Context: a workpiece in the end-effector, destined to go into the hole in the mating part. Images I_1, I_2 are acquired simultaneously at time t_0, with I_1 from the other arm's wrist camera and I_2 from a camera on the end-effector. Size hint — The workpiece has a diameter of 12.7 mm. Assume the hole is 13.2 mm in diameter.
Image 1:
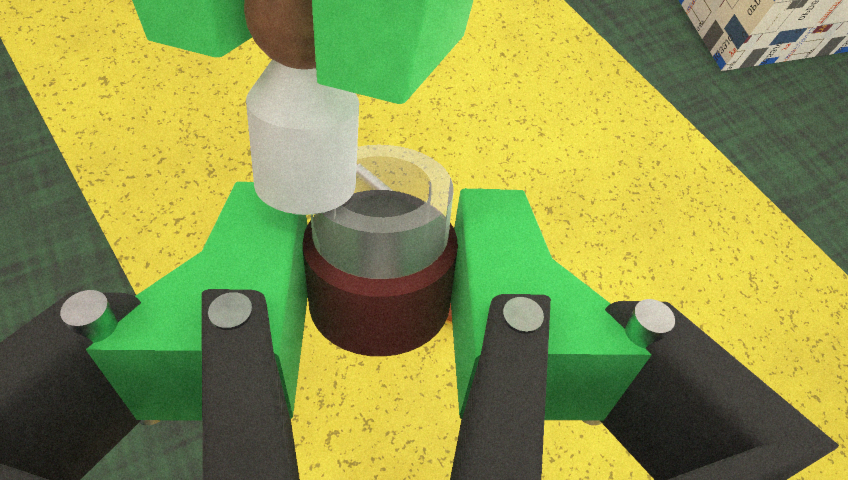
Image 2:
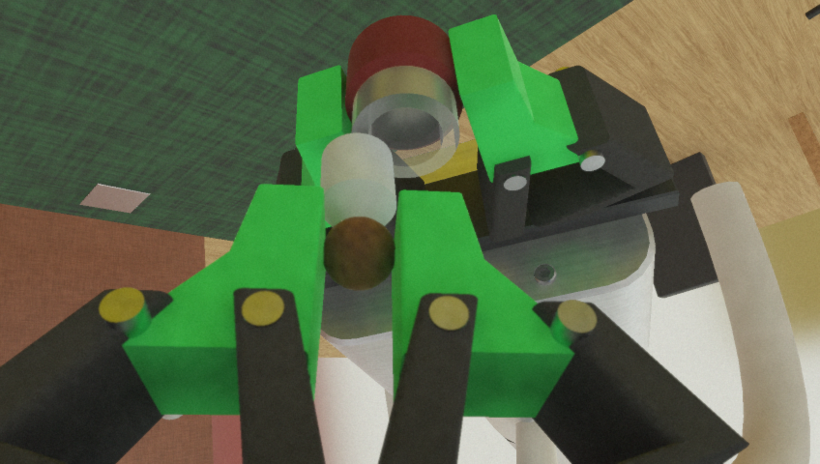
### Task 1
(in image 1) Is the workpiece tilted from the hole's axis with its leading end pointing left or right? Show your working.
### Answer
Leading end at [305, 185]
20 mm back along its center line: [301, 33]
If it were straight, that would be at [291, 33]
The difference has a component of 10.6 px right
At about 9.66 px/mm, that's 10.6 / 9.66 = 1.1 mm
Its tail end leans asin(1.1 / 20) = 3° that way, so its leading end points left
So: Left
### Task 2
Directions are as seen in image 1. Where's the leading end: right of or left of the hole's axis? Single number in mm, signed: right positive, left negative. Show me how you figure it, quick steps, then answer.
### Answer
Leading end at [305, 185], hole at [381, 184]
Gap along the axis ≈ 0.5 mm
Pushed straight in, it lands at [306, 188]
Its miss has a component of 75.6 px left
Scale that way ≈ 7.77 px/mm
Offset = 75.6 / 7.77 = 9.7 mm
So: -9.7
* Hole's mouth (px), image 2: [405, 138]
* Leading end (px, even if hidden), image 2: [357, 159]
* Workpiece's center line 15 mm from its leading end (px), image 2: [358, 219]
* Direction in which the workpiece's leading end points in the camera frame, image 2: [-0.08, -0.73, 0.68]
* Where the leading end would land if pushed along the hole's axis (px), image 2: [357, 157]
